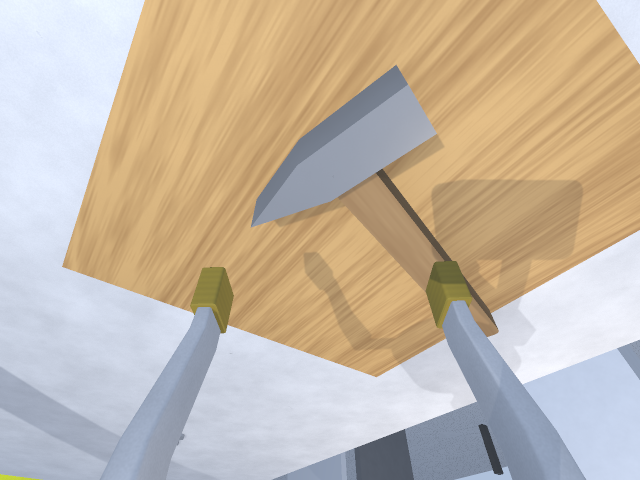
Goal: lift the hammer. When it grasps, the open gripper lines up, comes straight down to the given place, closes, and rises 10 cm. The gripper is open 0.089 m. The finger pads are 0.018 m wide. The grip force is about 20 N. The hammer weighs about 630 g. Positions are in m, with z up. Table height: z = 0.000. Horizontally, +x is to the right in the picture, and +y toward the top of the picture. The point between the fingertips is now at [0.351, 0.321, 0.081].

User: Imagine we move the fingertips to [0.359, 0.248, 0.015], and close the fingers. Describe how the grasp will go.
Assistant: A finger hits the hammer on the way in.

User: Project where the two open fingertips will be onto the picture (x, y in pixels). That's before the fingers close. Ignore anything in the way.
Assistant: [274, 277] and [394, 274]

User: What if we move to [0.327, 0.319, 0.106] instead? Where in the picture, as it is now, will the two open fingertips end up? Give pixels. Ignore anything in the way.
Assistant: [157, 334] and [382, 328]

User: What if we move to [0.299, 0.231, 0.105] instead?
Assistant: [158, 416] and [313, 413]

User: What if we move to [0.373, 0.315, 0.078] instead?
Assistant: [280, 283] and [471, 278]

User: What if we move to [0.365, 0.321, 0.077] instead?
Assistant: [261, 275] and [456, 270]

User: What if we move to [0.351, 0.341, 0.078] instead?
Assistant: [222, 244] and [437, 239]

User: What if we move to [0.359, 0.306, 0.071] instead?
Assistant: [254, 284] and [432, 280]

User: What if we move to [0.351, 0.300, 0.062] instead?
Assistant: [243, 279] and [411, 275]
